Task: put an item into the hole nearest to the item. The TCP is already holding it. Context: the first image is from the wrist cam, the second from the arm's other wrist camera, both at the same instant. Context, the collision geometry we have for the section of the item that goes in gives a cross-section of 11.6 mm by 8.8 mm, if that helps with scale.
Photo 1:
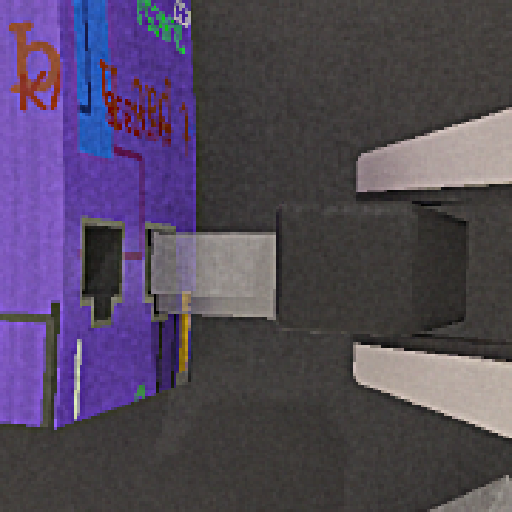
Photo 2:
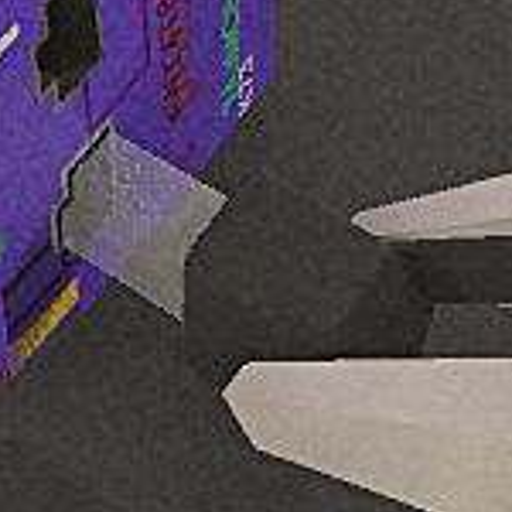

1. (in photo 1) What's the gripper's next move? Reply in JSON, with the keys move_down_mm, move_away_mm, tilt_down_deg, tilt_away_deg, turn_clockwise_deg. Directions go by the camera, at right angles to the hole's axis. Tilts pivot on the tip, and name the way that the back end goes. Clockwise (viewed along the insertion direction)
{"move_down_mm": 0.0, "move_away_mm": 0.0, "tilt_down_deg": 0, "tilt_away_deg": -1, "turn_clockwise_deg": 0}
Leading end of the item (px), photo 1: (162,263)
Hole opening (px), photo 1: (161,263)
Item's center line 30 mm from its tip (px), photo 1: (416,269)
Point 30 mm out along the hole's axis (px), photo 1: (414,269)
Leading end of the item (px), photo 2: (92,191)
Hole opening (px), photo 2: (91,190)
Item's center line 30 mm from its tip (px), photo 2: (346,351)
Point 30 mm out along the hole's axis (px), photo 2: (345,348)
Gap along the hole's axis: 0.2 mm
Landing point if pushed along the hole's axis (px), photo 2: (91,190)
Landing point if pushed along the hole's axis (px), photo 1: (160,263)
